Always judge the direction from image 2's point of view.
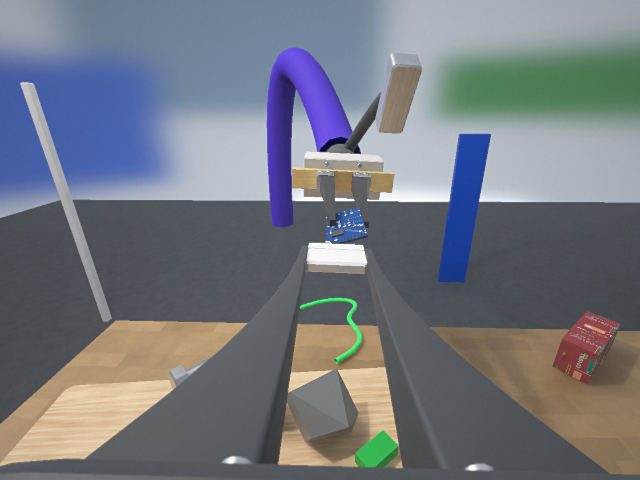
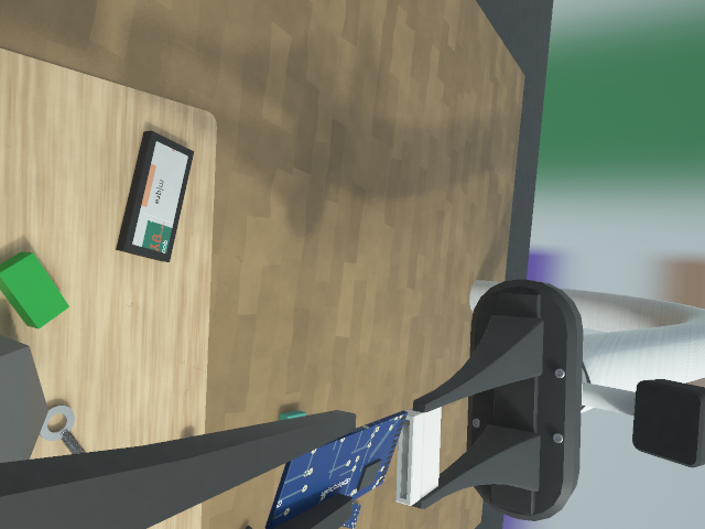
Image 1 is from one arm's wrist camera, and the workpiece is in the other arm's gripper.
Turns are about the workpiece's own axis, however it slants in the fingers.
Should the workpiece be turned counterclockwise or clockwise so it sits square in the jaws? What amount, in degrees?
18° counterclockwise
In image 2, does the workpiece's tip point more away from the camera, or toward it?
Away
